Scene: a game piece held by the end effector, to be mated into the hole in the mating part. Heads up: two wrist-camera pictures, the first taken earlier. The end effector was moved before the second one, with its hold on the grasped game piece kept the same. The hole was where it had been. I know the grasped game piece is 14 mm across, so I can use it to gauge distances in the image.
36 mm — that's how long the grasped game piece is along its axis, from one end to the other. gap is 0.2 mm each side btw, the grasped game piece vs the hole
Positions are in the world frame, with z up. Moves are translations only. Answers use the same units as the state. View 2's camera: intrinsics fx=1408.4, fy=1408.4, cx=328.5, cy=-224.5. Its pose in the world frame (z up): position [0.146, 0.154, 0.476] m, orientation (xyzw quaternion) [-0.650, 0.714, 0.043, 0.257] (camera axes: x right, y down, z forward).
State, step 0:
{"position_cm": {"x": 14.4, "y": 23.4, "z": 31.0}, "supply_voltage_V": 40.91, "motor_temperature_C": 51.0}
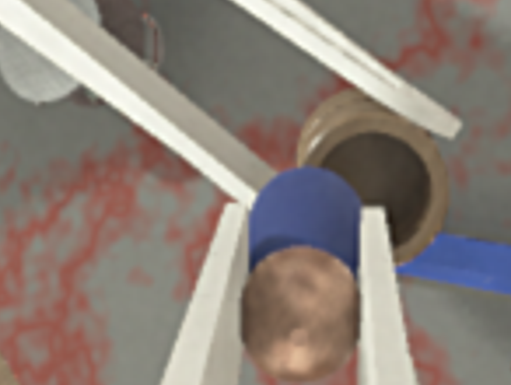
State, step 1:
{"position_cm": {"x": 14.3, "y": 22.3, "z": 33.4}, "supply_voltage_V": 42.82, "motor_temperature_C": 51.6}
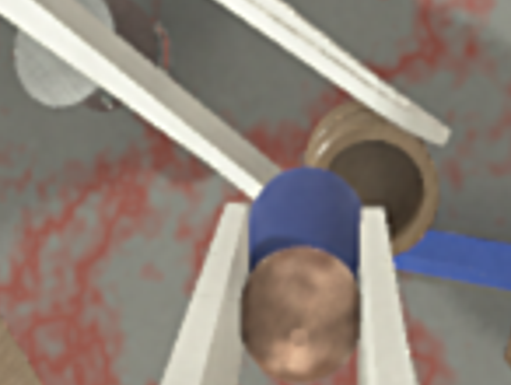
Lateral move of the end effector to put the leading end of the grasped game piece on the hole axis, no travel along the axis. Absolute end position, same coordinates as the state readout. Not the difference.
{"x": 14.1, "y": 21.5, "z": 33.0}
